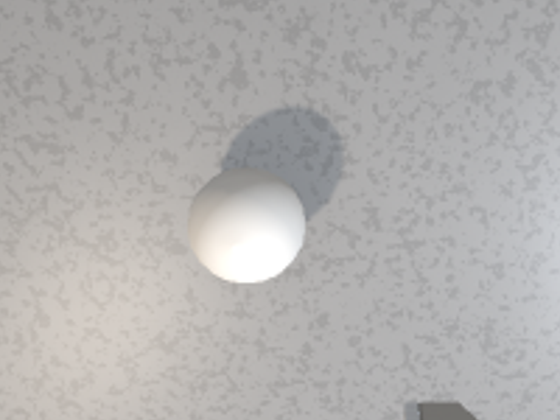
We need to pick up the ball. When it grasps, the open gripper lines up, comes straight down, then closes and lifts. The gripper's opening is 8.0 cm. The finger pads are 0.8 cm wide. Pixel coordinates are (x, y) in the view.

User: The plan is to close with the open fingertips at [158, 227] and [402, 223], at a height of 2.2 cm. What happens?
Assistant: It's held firmly, and lifts cleanly.
